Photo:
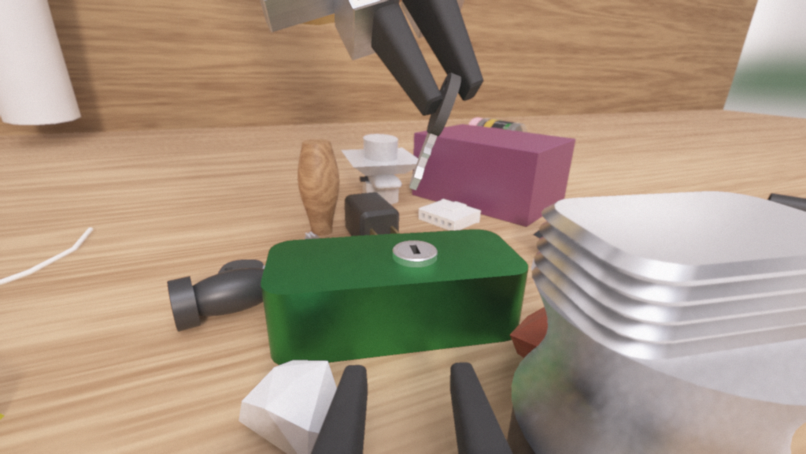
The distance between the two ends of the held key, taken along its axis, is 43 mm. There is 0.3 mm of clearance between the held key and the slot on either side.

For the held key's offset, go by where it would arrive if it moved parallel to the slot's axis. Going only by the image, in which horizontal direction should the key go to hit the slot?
Rightward

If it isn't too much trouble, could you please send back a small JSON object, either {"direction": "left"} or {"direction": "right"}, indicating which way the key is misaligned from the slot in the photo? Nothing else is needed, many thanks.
{"direction": "left"}

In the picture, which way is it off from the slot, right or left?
left

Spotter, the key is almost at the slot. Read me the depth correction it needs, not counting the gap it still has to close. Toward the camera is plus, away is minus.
-3 mm

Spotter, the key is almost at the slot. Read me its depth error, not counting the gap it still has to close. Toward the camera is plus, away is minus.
+3 mm

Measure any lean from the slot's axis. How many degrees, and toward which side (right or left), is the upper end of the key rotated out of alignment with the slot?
18° to the right

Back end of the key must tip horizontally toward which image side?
Left

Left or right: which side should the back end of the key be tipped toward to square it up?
Left

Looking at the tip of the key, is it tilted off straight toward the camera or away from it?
Toward

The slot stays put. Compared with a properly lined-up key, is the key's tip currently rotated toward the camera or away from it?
The tip is rotated 7° toward the camera.

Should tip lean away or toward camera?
away
